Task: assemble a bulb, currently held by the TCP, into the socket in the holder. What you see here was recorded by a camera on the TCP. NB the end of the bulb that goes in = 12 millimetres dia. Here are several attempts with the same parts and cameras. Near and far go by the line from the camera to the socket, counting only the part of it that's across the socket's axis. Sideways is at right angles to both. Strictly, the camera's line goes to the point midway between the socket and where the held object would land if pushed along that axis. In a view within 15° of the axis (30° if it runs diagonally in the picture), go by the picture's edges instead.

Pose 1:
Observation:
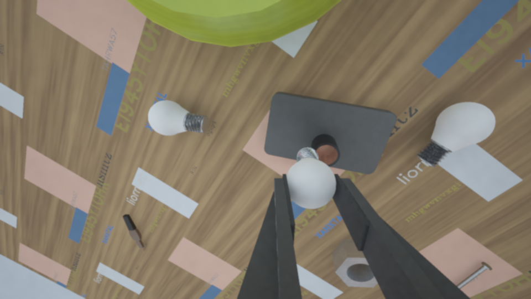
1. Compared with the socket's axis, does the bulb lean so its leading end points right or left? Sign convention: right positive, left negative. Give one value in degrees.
-1
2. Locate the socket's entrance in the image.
(326, 155)
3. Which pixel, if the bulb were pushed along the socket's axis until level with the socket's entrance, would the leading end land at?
(307, 155)

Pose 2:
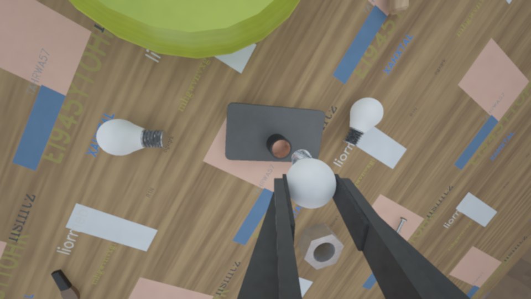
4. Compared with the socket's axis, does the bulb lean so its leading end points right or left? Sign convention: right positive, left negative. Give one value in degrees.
10
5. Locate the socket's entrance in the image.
(281, 148)
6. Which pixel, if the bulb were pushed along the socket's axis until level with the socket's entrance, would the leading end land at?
(289, 147)

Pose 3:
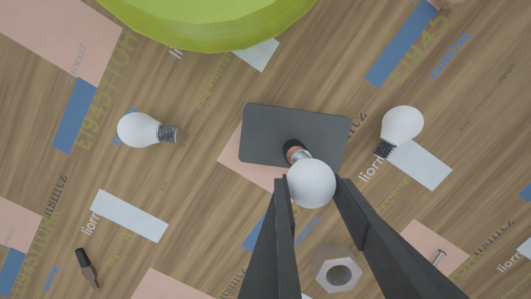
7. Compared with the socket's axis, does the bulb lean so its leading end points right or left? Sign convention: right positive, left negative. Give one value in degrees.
5
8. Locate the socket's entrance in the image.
(296, 155)
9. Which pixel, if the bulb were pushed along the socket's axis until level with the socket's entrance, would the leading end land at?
(298, 153)

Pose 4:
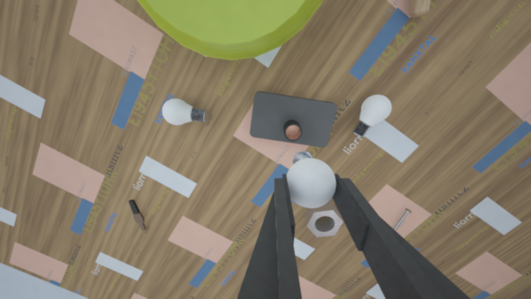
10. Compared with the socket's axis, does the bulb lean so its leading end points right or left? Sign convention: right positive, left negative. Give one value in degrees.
0
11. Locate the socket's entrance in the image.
(293, 132)
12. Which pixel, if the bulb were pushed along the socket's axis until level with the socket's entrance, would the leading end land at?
(293, 132)

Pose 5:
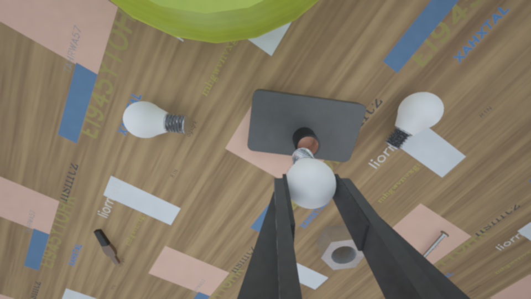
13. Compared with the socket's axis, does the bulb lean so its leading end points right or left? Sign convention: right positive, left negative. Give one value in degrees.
2
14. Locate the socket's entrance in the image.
(307, 146)
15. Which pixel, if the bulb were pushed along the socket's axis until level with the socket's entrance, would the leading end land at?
(299, 150)

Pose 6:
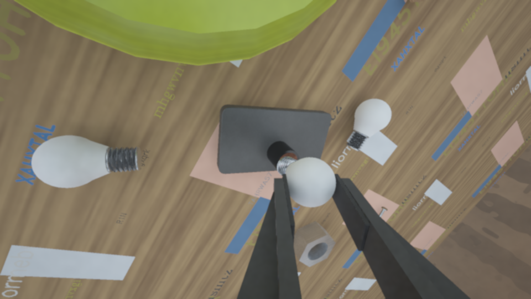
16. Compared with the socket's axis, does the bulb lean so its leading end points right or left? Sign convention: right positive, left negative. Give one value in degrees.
-7
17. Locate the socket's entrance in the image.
(287, 162)
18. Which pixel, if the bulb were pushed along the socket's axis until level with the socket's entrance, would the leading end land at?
(284, 164)
